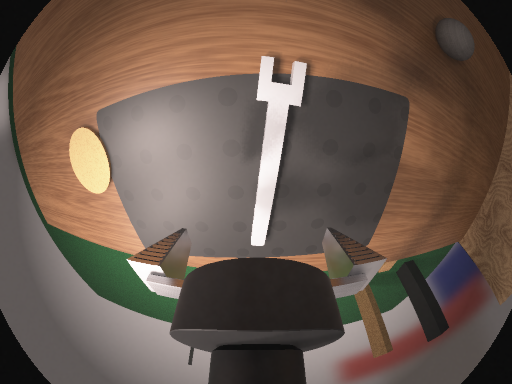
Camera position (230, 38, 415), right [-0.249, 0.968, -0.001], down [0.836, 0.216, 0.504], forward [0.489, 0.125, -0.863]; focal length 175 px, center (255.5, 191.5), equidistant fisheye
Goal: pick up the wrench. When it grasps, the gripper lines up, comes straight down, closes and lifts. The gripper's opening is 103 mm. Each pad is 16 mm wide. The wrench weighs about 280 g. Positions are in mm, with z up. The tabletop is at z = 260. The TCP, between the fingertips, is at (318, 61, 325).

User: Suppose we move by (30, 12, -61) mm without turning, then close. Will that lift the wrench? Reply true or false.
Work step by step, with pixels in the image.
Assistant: Open fingertips: (214, 219) and (305, 218)
Their height above the table: 4 mm
Way in: clear.
The fingers overlap it by 5 mm from their tips.
Width at the pads: 18 mm
Once gripped, the pads press on it head-on.
Weight: about 280 g
Center of mass: (270, 159), 70 mm horizontally from the middle of where it's gripped
The pads can hold that.
Answer: true
